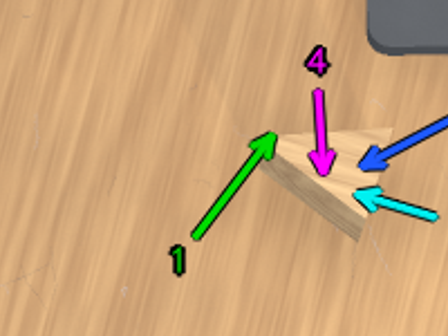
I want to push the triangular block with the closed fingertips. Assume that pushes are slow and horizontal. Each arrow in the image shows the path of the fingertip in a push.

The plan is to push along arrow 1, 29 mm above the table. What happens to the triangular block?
It slides, and turns clockwise by about 20° (seen from above).
